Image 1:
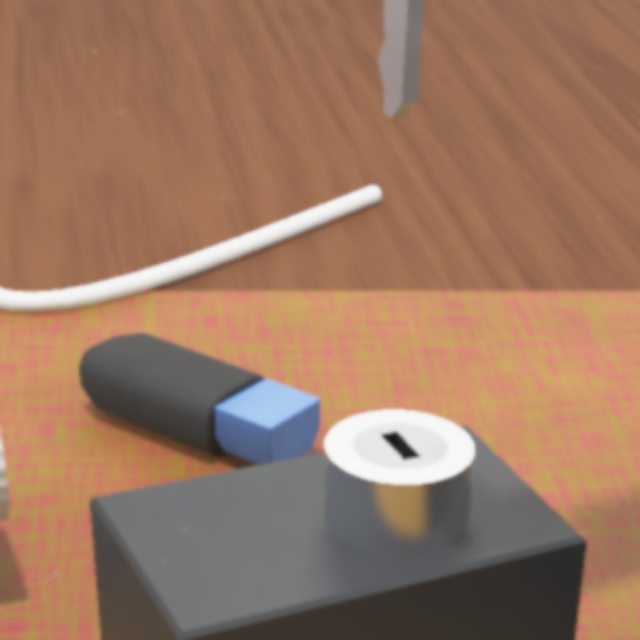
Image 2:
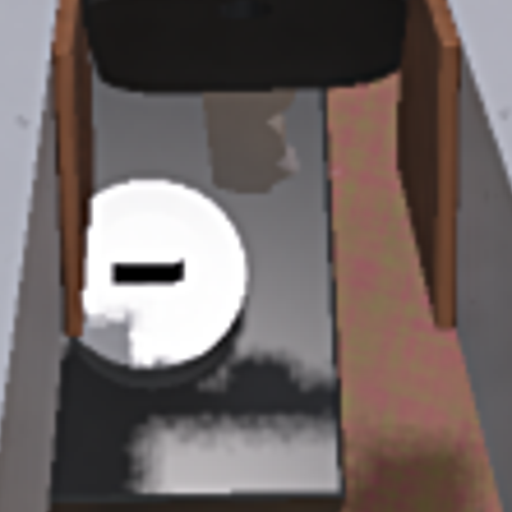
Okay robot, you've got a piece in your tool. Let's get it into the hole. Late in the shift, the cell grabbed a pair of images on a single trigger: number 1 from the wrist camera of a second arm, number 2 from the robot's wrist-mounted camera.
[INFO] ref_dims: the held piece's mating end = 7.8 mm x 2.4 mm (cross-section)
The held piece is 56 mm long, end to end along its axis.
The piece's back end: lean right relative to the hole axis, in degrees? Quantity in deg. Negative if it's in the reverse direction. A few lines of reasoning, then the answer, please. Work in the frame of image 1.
Tip at [395, 114]
10 mm back along its center line: [399, 40]
If it were straight, that would be at [398, 39]
The difference has a component of 1.8 px right
At about 7.71 px/mm, that's 1.8 / 7.71 = 0.2 mm
Its back end leans asin(0.2 / 10) = 1° that way, so its tip points left
=> +1
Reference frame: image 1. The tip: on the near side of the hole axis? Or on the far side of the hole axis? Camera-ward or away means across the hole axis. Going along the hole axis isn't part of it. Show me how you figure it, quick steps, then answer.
Image 1: tip at [395, 114], hole at [400, 445]
Image 2: tip at [256, 182], hole at [148, 272]
Let g be the gap along the axis, d the offset away from image 1's camera, and s the offset to the right in image 1
s ≈ -2.4 mm
In image 1 it looks 44.5 mm out along the axis: 0.87 g + 0.49 d = 44.5
In image 2 it looks 10.7 mm across the axis (right is positive): 0.86 d - 0.51 s = 10.7
Solving: g = 44.9 mm, d = 11.0 mm
=> far side
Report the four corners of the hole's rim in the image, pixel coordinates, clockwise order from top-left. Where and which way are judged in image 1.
[378, 434], [396, 430], [422, 457], [403, 461]
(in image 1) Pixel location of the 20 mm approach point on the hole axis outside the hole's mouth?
[405, 318]
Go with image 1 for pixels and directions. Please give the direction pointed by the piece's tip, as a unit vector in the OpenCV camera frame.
[-0.14, 0.81, 0.56]
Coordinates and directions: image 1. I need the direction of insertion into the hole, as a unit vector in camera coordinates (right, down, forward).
[-0.11, 0.83, 0.54]
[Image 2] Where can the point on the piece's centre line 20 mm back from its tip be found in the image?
[252, 117]
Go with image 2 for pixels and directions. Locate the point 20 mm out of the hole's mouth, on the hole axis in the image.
[144, 225]
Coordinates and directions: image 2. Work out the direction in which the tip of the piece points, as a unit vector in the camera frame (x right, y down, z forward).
[0.06, 0.37, 0.93]
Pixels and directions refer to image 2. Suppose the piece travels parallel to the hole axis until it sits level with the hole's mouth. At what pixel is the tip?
[247, 295]
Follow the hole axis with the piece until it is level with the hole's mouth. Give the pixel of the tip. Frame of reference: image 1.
[384, 408]
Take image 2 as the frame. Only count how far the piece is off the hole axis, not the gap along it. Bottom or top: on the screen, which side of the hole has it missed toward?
bottom
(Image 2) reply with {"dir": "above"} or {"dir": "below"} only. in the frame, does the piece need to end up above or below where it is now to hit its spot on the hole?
{"dir": "above"}
